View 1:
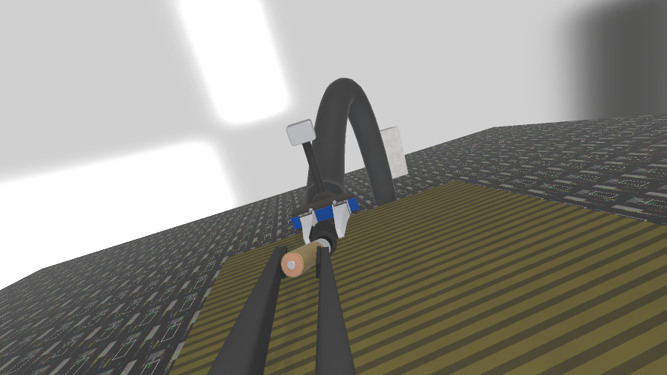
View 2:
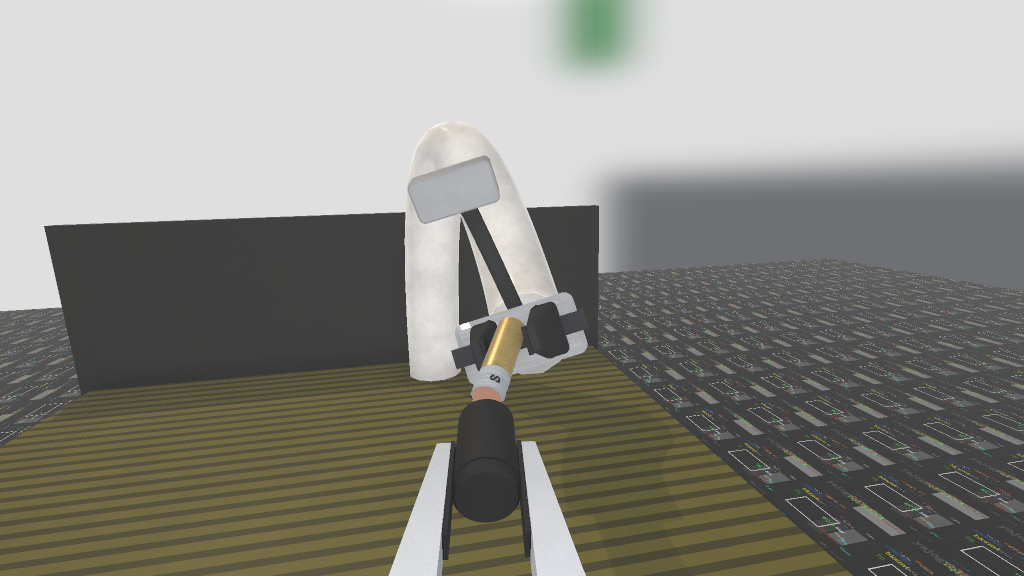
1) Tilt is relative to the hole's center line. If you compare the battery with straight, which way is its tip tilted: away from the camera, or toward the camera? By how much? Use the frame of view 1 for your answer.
Away from the camera, 6.9 degrees
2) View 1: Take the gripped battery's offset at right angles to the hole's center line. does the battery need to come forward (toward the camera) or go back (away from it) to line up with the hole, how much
back, 2 mm
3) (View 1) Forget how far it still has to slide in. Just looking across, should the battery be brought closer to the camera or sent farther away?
farther away
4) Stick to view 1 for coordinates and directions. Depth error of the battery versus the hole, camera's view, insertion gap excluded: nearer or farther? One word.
nearer
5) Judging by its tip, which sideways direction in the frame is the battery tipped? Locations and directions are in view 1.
Right
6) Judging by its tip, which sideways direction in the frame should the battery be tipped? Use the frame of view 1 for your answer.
Left
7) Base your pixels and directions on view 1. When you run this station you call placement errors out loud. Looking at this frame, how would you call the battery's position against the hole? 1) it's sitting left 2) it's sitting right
1
